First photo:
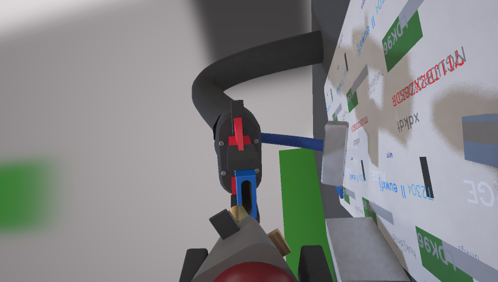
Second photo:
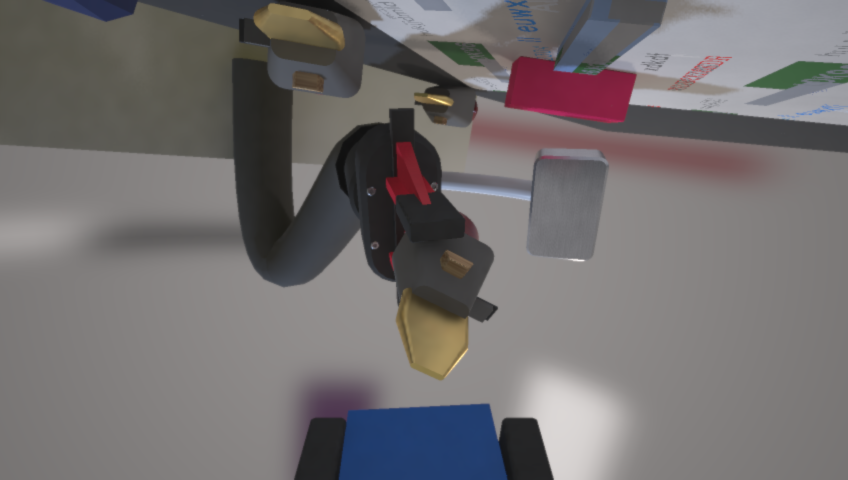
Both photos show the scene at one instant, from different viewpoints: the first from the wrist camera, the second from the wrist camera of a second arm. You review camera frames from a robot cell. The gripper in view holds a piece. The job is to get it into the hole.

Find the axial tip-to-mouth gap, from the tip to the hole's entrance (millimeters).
19 mm
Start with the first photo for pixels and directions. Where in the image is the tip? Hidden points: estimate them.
[244, 212]
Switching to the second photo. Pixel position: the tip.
[427, 371]
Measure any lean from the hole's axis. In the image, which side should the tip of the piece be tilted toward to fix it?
Right
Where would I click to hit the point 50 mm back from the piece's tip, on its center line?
[439, 278]
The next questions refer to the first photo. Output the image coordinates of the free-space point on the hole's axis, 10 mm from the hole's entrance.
[247, 206]
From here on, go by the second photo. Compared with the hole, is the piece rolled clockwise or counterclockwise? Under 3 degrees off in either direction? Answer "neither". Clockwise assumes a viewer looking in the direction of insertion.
Counterclockwise
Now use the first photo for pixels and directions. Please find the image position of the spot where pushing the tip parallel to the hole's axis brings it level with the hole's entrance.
[242, 194]
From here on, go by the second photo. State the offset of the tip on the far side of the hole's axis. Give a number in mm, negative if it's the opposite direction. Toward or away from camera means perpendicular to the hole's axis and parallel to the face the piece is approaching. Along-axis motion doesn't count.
3
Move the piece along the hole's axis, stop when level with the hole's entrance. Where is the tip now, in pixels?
[431, 428]
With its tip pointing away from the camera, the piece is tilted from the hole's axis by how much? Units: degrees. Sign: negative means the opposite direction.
0
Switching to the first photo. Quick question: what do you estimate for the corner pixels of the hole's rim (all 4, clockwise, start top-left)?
[240, 181], [251, 180], [252, 214], [242, 215]
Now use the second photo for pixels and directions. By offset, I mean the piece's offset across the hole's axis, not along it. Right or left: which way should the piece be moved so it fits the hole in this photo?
left
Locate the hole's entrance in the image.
[419, 422]
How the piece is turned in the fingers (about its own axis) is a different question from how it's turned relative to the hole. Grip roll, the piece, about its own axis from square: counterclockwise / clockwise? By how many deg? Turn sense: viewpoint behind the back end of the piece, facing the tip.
Counterclockwise, 28 degrees
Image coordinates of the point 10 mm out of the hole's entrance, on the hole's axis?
[417, 390]
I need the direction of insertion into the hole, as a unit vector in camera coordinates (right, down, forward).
[0.06, 0.51, -0.86]
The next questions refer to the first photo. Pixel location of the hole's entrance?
[246, 198]
